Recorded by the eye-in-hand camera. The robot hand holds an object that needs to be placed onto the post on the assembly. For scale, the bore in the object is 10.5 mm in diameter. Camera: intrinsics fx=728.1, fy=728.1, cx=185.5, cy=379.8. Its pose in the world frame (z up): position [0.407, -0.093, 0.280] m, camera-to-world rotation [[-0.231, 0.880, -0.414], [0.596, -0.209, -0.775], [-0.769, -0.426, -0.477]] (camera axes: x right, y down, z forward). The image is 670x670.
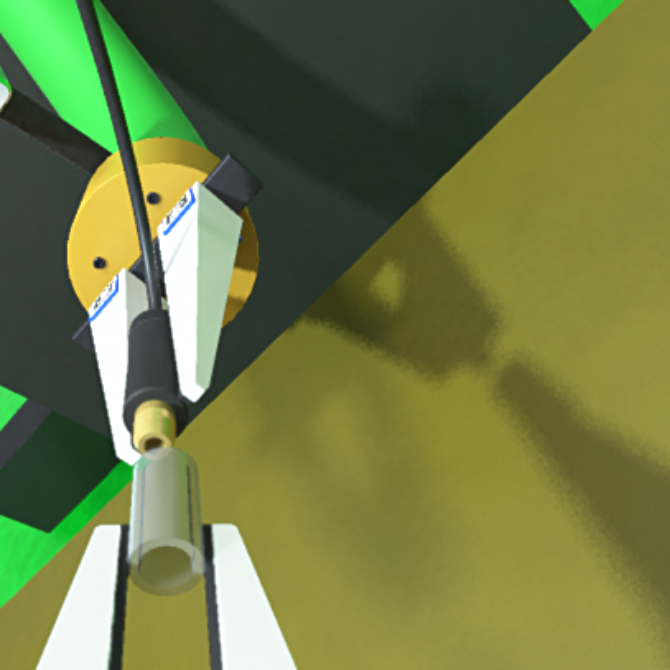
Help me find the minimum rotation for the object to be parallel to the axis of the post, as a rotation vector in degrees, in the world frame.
[0, 0, 0]

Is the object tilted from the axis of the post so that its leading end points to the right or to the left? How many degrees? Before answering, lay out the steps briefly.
Leading end at (166, 473)
30 mm back along its center line: (166, 567)
If it were straight, that would be at (166, 567)
The difference has a component of 0.0 px to the left
At about 5.35 px/mm, that's 0.0 / 5.35 = 0.0 mm
Its rear end leans asin(0.0 / 30) = 0° that way
So: 0°

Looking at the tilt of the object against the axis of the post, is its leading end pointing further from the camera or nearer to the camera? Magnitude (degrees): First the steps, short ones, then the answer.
Leading end at (166, 473)
30 mm back along its center line: (166, 567)
If it were straight, that would be at (166, 567)
The difference has a component of 0.0 px further from the camera
At about 4.05 px/mm, that's 0.0 / 4.05 = 0.0 mm
Its rear end leans asin(0.0 / 30) = 0° that way
So: 0°

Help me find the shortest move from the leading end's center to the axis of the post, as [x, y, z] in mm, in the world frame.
[0.7, -1.6, 2.2]
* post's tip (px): (154, 446)
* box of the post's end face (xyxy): [137, 432, 171, 460]
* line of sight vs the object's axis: 36°
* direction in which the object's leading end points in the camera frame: [-0.02, -0.48, 0.88]
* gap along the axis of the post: 10.9 mm
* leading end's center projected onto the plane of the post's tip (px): (166, 446)
